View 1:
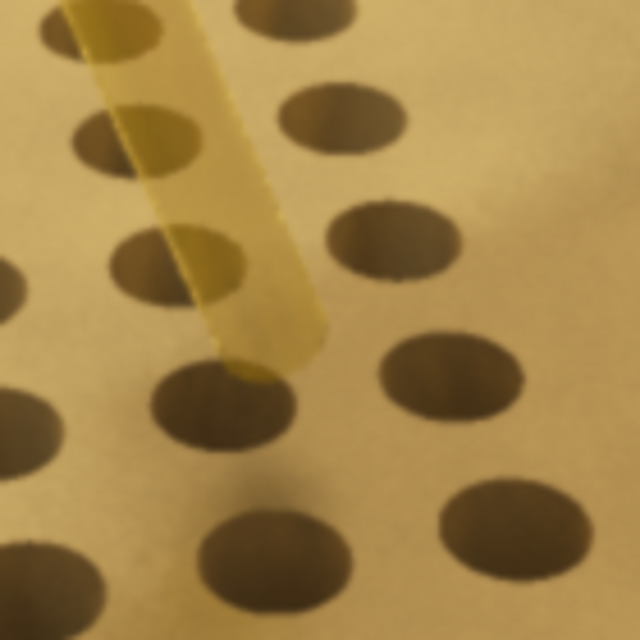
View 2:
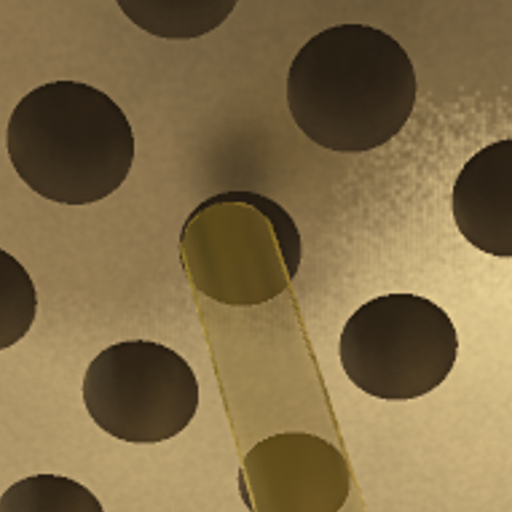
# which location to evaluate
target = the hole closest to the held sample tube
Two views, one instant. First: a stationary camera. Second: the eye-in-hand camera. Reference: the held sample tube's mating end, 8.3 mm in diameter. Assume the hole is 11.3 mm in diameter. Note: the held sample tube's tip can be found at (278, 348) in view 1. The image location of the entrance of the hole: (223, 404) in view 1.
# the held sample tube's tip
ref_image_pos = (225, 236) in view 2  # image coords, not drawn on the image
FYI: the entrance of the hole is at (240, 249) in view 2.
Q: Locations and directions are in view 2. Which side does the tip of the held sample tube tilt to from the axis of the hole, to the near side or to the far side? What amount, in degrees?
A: near side, 14°
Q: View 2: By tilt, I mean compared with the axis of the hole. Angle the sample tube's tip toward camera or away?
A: away
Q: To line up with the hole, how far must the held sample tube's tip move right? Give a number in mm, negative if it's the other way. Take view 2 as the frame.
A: 1.4
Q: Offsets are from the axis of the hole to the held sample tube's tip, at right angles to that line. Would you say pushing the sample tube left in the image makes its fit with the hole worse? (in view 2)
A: Yes
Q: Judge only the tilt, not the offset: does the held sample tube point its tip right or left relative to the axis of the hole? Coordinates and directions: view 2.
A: left
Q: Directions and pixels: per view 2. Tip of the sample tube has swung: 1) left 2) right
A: 1
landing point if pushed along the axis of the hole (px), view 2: (229, 201)
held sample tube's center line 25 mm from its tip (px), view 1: (160, 80)
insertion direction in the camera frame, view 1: [0.00, 0.80, 0.60]
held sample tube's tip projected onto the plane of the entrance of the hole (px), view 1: (276, 427)
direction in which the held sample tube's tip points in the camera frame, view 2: [-0.22, -0.77, 0.60]
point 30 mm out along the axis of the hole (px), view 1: (227, 76)
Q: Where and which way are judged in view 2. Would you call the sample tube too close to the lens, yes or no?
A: Yes
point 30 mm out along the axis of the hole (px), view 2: (227, 412)
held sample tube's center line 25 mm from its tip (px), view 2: (288, 440)
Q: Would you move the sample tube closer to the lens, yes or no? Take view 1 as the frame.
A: No
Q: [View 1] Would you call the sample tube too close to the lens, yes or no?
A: Yes
